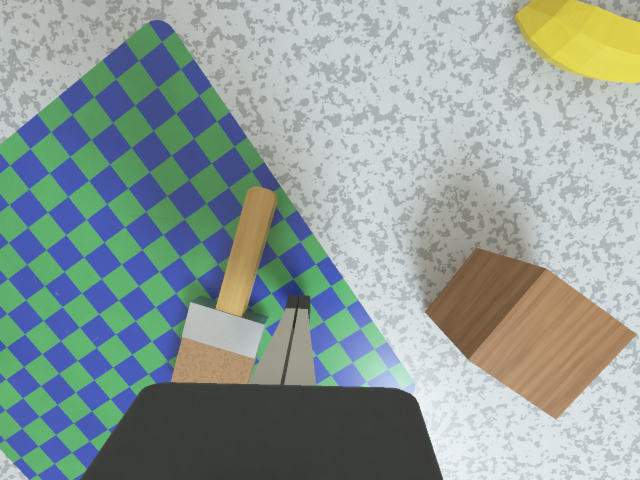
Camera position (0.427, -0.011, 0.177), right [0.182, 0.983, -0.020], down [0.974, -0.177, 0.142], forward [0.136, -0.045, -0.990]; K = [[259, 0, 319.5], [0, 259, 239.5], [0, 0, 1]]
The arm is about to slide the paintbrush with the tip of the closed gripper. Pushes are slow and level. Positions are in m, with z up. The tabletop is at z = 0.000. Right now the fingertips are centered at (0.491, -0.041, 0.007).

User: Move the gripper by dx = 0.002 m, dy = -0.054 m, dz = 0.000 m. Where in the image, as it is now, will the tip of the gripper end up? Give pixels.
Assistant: (224, 318)

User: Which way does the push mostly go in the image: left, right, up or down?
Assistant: left

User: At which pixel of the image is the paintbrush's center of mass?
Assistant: (228, 319)

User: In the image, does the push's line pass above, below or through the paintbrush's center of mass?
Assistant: Through it

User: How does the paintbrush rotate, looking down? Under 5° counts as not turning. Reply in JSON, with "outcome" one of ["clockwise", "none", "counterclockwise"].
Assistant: {"outcome": "none"}

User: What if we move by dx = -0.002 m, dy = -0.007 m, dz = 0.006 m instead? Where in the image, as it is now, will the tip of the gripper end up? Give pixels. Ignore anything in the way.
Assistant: (287, 305)
